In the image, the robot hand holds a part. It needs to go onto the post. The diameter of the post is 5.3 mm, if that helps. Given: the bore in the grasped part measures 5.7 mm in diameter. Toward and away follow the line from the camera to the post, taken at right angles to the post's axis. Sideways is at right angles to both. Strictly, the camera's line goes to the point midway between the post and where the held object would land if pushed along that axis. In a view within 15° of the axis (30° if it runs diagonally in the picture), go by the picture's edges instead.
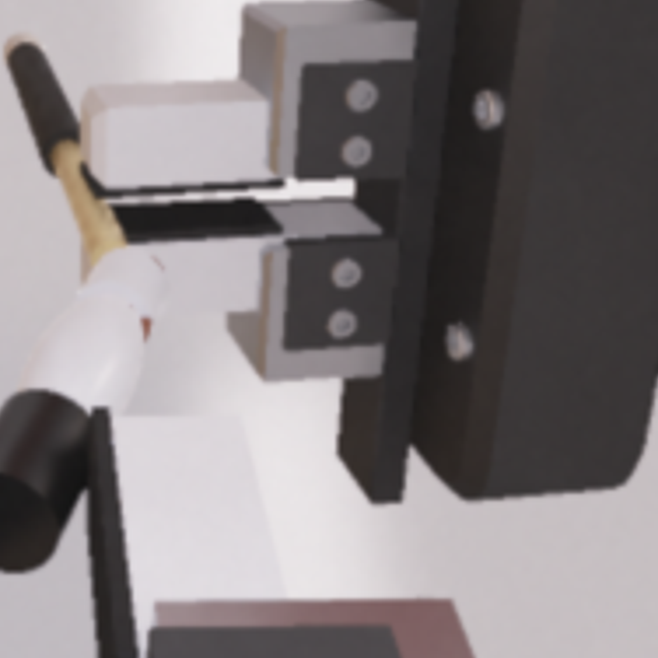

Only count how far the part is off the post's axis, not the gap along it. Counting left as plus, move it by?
1.2 mm
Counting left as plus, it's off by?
-1.2 mm
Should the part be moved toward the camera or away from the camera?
away from the camera
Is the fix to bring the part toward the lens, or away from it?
Away from the lens, 1.9 mm.
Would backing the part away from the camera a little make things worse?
No
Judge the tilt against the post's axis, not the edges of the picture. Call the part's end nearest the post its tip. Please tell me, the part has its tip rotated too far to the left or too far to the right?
Too far to the right.
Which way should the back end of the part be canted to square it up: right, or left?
It should be canted right.
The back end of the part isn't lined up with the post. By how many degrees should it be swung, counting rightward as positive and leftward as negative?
+23°
